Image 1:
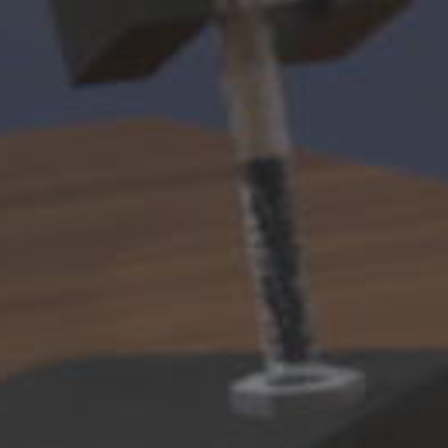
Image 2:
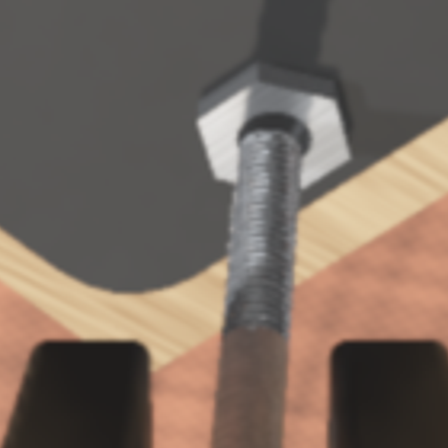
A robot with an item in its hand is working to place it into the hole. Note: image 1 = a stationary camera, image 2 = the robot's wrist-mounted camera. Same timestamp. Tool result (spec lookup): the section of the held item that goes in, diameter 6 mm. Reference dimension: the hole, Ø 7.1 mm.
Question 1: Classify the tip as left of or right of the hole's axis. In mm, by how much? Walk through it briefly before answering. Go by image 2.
Tip at (270, 152), hole at (274, 139)
Gap along the axis ≈ 1.6 mm
Pushed straight in, it lands at (270, 140)
Its miss has a component of 3.6 px left
Scale that way ≈ 10.89 px/mm
Offset = 3.6 / 10.89 = 0.3 mm
Answer: 0.3 mm left
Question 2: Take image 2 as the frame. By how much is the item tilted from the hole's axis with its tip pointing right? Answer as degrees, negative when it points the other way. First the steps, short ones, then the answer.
Tip at (270, 152)
30 mm back along its center line: (249, 413)
If it were straight, that would be at (266, 415)
The difference has a component of 17.2 px left
At about 12.45 px/mm, that's 17.2 / 12.45 = 1.4 mm
Its tail end leans asin(1.4 / 30) = 3° that way, so its tip points right
Answer: 3
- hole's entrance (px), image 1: (296, 380)
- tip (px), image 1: (293, 366)
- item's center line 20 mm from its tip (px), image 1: (266, 184)
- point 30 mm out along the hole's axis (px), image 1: (269, 104)
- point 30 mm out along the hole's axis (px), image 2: (270, 399)
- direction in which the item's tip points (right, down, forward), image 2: [0.07, -0.60, 0.80]
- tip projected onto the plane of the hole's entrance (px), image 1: (294, 380)
